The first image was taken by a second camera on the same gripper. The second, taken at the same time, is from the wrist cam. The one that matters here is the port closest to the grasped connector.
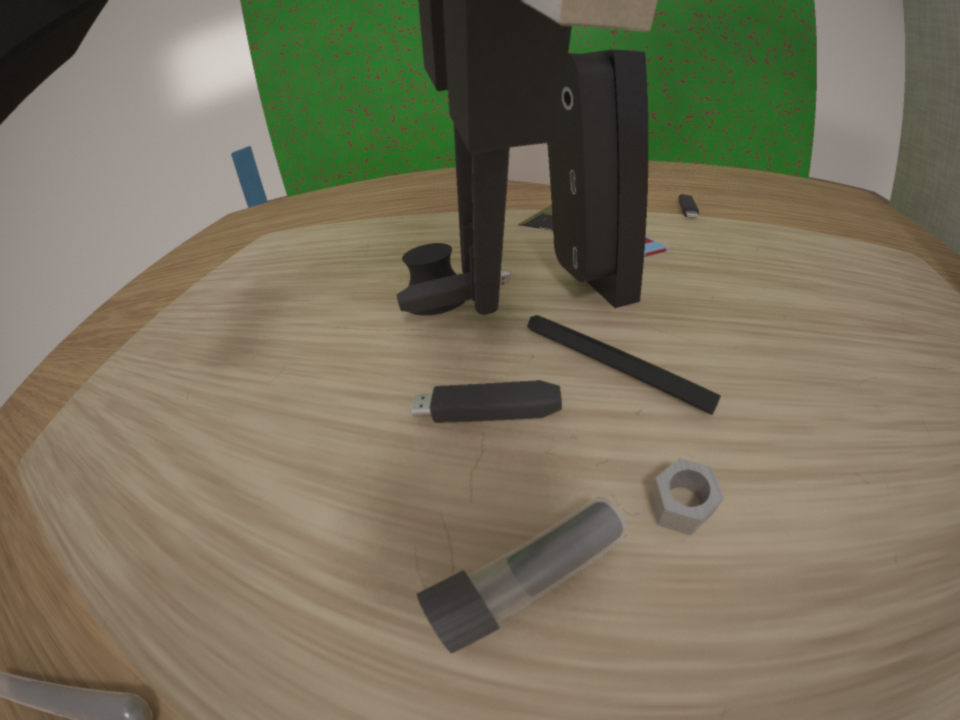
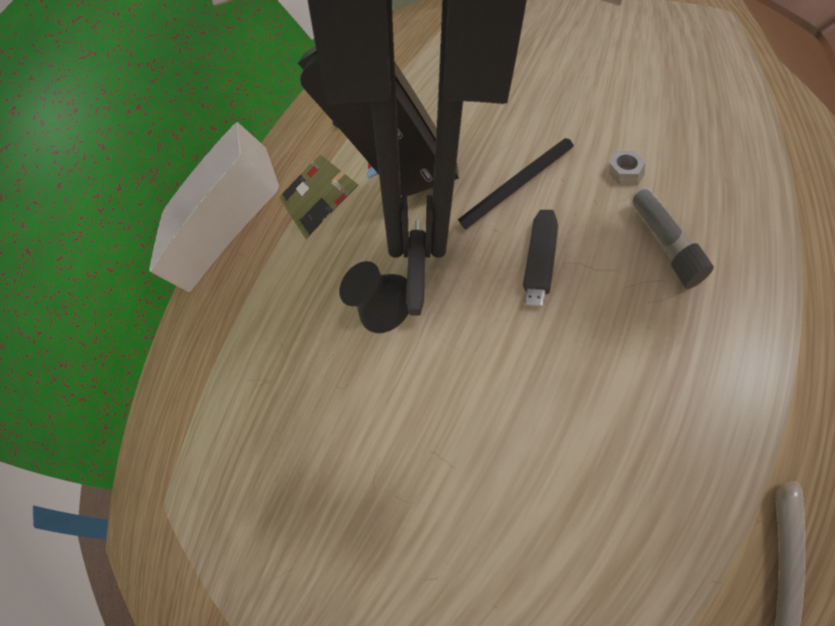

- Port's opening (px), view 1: (575, 258)
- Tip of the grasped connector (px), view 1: (510, 276)
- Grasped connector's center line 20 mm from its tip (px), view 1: (463, 287)
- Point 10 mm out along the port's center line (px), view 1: (552, 262)
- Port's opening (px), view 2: (426, 175)
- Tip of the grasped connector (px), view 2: (417, 225)
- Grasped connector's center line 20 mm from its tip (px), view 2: (416, 258)
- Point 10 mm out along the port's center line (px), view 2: (426, 188)
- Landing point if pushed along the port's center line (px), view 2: (417, 188)
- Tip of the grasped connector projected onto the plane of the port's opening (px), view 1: (566, 264)
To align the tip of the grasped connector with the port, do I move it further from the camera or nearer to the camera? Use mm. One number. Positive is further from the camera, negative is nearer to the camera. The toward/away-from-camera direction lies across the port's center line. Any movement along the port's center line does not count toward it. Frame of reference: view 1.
-10
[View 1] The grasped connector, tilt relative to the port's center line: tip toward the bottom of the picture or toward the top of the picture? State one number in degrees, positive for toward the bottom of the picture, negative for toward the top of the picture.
0.8
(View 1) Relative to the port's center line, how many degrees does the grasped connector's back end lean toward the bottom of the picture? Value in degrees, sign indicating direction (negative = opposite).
-0.8
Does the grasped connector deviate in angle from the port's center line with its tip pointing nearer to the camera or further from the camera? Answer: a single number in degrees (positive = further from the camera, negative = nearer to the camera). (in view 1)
-1.4
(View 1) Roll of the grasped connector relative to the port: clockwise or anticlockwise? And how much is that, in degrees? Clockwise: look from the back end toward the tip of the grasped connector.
27.2° clockwise
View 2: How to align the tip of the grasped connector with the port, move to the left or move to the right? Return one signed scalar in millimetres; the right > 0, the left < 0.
5
